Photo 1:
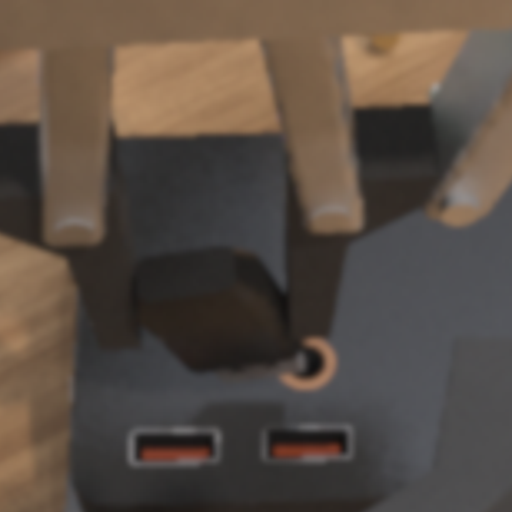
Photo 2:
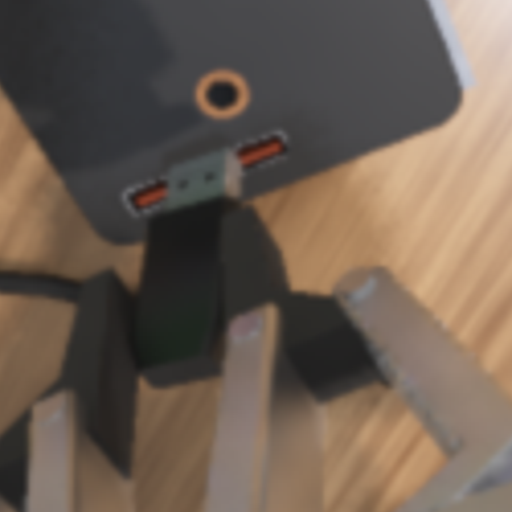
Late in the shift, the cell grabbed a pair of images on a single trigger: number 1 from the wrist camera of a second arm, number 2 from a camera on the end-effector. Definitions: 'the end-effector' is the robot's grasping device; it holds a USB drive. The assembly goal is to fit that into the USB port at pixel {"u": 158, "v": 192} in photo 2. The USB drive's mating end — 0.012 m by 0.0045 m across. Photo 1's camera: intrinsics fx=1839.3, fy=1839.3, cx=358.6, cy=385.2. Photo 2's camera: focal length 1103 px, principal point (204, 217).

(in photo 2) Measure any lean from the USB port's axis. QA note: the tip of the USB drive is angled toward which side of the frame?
Right

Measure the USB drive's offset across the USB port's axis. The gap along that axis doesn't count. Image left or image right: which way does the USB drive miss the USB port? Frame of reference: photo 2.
Image right

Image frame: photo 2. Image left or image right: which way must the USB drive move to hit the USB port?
Image left

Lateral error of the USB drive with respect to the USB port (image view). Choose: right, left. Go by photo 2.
Right

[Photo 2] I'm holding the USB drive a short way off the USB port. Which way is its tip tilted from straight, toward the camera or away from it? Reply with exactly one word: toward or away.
toward

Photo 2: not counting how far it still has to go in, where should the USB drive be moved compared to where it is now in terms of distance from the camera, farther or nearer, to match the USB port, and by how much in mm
farther, 13.5 mm
